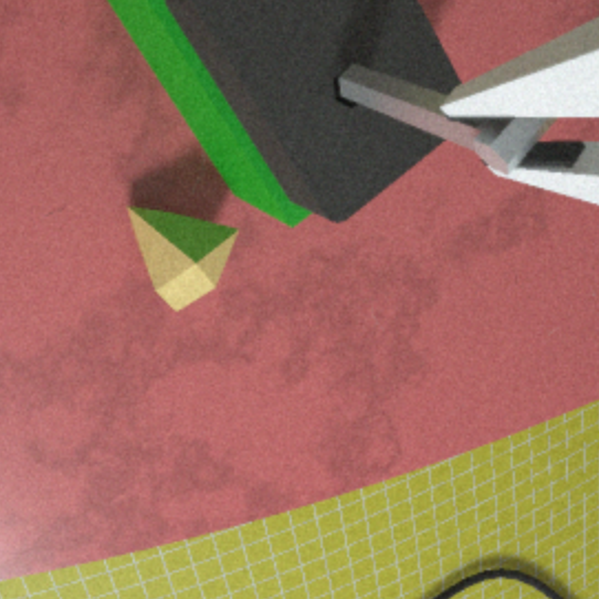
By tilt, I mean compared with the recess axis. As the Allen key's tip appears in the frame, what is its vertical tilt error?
Tip tilted up
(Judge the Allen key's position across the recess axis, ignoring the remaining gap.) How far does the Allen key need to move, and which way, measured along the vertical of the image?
1.4 mm toward the bottom
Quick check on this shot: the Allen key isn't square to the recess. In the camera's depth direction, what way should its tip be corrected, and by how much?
Away from the camera, 5.3°
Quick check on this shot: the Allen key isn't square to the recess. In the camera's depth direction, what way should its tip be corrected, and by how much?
Away from the camera, 5.3°
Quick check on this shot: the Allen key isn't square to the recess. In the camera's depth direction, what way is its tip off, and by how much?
Toward the camera, 5.3°
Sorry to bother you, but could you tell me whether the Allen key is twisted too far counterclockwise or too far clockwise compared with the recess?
Counterclockwise
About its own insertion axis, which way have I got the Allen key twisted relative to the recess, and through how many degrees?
Counterclockwise, through 9.9 degrees.
